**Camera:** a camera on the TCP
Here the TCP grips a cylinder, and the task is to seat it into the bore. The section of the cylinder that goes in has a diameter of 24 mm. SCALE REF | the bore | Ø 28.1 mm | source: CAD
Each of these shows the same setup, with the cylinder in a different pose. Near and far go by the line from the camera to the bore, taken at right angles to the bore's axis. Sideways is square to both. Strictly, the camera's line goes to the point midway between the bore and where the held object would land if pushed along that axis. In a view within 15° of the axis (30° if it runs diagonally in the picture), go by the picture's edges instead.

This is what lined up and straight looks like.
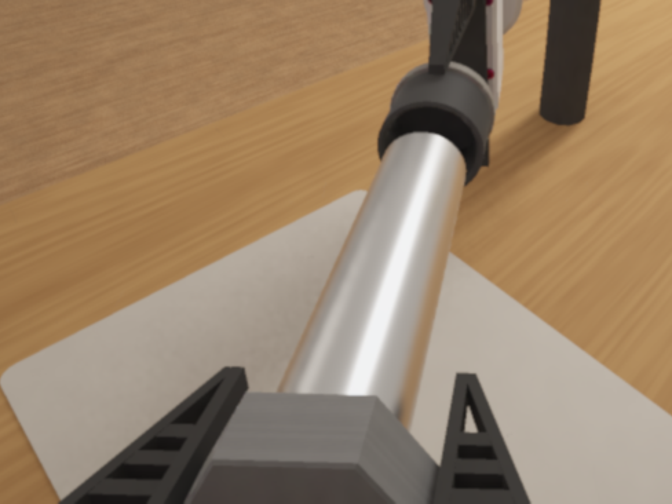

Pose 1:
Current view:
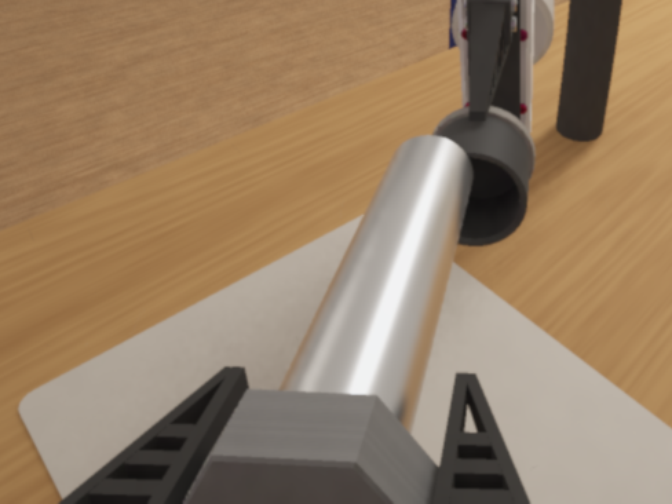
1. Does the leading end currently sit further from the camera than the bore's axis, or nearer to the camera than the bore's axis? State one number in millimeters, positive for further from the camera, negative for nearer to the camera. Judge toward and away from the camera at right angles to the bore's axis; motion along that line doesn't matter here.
-6

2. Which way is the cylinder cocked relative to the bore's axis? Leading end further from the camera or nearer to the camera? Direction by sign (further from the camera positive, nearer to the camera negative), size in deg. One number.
0

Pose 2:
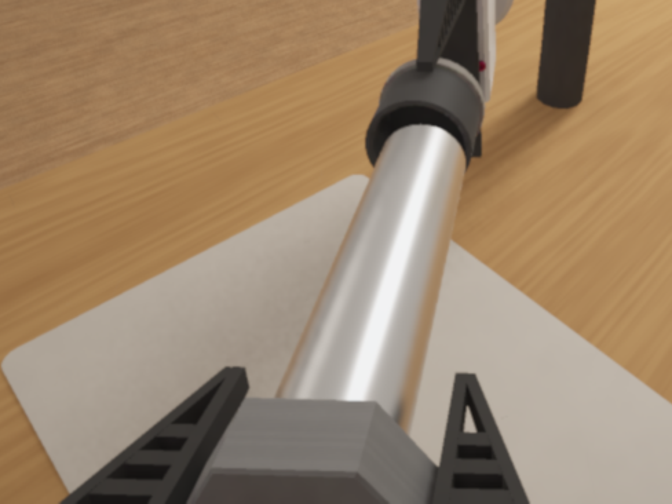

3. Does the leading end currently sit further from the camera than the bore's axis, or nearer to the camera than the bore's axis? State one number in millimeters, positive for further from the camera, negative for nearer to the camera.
-4

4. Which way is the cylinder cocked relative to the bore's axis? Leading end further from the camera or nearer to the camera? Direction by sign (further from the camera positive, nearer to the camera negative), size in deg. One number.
0

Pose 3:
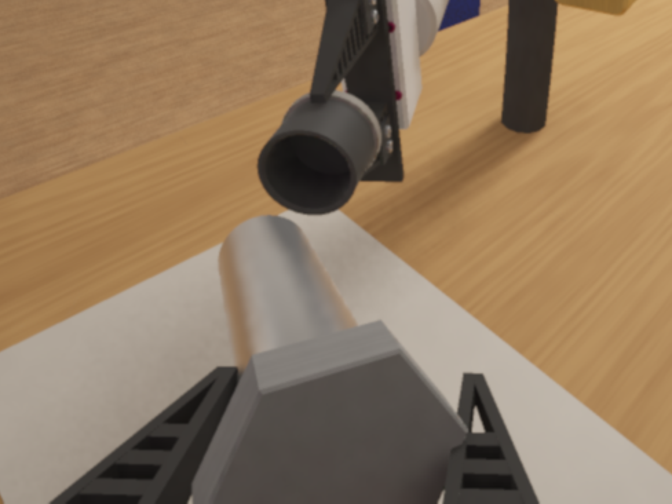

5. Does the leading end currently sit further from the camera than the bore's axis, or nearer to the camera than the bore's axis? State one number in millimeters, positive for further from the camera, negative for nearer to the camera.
5

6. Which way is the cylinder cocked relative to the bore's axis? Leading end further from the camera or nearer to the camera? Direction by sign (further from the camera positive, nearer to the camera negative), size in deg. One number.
31

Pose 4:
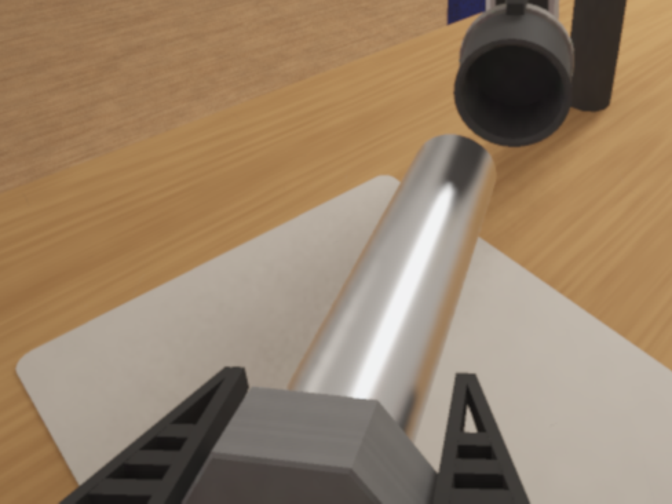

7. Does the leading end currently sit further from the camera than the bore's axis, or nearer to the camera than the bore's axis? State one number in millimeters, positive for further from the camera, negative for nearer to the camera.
26

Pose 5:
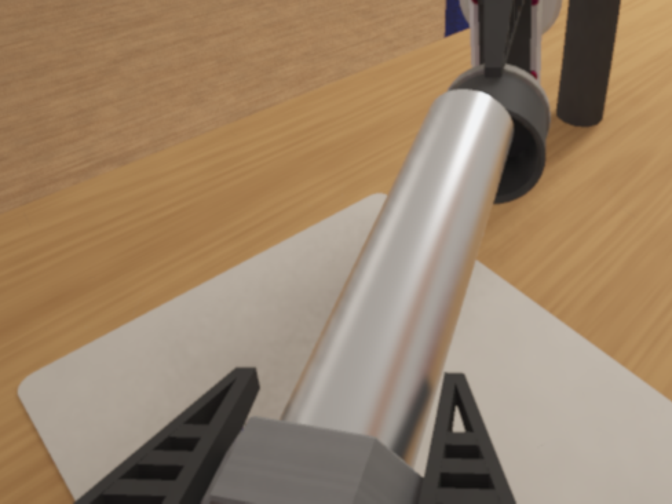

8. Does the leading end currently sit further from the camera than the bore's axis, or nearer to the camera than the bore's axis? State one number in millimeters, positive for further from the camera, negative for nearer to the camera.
-11

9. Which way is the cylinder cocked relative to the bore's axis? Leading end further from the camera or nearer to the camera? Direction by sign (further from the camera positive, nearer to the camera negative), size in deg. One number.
-13

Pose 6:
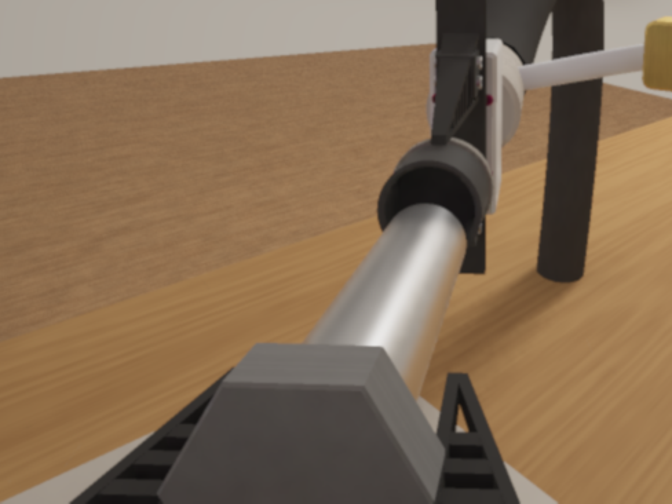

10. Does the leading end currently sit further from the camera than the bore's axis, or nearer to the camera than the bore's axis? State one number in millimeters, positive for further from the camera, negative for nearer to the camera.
6

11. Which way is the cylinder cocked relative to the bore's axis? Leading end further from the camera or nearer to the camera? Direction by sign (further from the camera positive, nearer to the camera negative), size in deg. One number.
1

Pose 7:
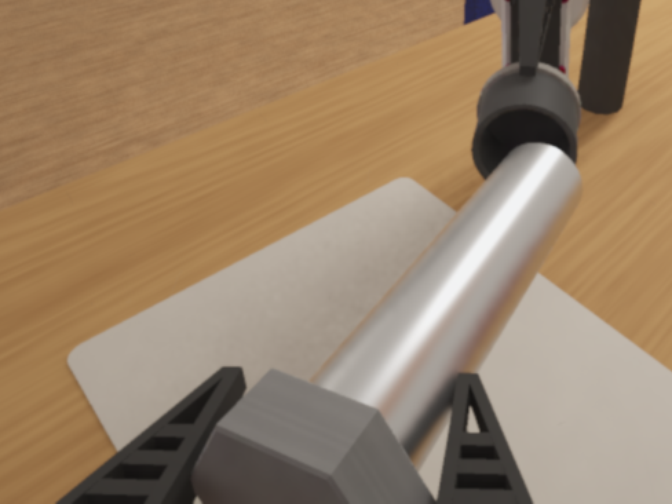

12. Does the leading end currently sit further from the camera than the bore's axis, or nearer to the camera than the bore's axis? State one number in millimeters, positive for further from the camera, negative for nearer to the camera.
-1

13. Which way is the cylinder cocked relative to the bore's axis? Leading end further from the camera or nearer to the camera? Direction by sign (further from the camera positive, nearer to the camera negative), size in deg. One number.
0
